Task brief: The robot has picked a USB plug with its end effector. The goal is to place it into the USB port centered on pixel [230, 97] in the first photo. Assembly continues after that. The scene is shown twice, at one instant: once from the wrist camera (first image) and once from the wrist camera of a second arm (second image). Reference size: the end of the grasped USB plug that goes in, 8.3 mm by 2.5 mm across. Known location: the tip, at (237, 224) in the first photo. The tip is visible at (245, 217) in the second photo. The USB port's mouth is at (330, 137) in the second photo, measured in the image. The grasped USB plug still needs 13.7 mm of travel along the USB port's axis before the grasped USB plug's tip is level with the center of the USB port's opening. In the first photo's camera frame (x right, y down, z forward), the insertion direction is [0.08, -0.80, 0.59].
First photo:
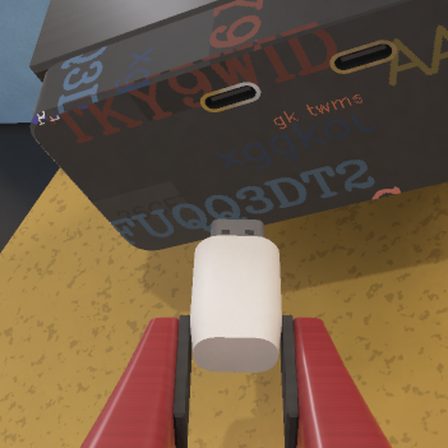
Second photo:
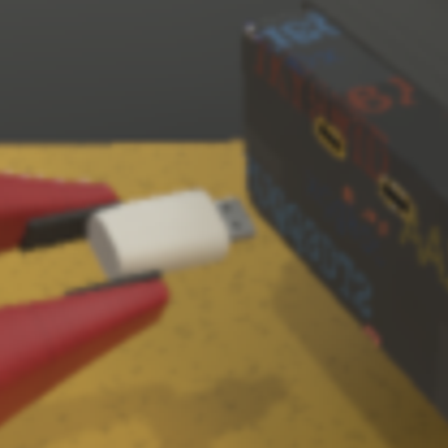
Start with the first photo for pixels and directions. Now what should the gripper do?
Tilt the USB plug's tail end 3° left and 12° away from the camera, pivoting on its tip. Turn it 26° counterclockwise, as seen from its tail end. Shift the USB plug 3 mm left and 14 mm toward the camera. Then push it straight in.
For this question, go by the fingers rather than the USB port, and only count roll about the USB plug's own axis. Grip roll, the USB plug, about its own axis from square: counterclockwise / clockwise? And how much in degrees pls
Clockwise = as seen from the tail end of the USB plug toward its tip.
clockwise, 1°
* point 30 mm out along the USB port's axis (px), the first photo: (212, 252)
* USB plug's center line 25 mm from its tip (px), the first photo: (235, 341)
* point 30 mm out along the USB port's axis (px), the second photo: (161, 181)
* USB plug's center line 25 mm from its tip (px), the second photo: (117, 244)
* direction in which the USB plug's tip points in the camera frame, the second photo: [0.87, -0.19, 0.45]
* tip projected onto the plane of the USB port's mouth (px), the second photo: (318, 198)
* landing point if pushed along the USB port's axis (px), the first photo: (243, 160)
